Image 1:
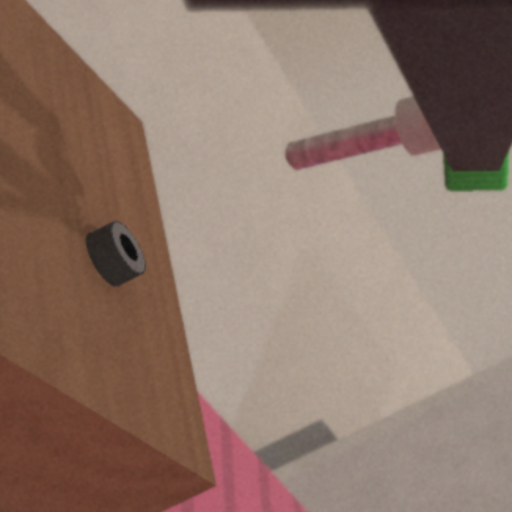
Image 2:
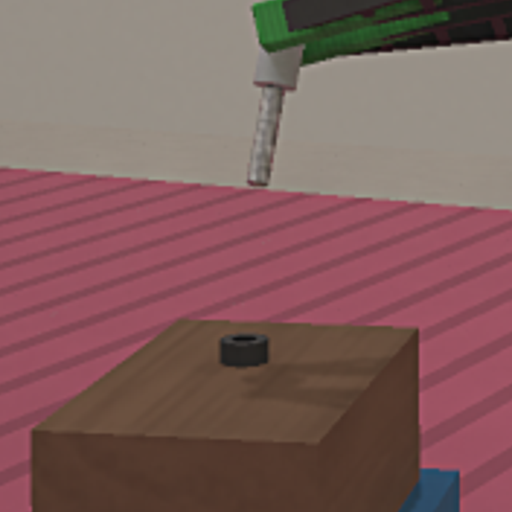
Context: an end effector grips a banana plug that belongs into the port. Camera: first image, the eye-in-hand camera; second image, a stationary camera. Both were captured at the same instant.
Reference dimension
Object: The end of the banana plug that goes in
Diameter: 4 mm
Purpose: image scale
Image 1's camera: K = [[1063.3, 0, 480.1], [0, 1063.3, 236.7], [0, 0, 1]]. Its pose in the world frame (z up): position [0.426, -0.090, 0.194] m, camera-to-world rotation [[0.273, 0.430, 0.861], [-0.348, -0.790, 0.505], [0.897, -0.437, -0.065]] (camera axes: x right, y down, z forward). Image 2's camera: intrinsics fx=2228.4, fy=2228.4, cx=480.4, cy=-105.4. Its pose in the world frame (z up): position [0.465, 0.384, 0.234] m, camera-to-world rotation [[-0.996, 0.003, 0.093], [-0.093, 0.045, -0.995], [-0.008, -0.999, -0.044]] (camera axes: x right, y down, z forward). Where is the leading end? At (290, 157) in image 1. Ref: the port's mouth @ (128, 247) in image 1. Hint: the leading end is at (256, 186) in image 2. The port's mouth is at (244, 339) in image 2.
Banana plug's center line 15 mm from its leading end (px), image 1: (387, 132)
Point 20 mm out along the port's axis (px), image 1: (253, 185)
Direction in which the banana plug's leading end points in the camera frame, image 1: [-0.92, 0.19, 0.34]
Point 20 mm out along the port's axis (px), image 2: (242, 226)
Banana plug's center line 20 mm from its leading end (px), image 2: (276, 75)
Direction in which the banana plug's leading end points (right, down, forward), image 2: [-0.15, 0.95, -0.29]
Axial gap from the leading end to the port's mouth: 26.9 mm
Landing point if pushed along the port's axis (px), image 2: (258, 338)
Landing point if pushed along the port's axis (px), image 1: (119, 242)
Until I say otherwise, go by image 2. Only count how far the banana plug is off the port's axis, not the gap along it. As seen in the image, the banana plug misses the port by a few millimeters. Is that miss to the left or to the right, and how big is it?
To the right, 2.5 mm
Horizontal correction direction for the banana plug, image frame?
left
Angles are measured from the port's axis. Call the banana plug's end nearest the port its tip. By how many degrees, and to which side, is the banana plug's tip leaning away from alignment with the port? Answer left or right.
11 degrees, left
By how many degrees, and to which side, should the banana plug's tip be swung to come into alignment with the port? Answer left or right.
11 degrees, right
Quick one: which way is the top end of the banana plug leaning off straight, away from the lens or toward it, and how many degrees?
Away from the lens, 18°
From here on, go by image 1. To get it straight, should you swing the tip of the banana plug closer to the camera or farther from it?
closer
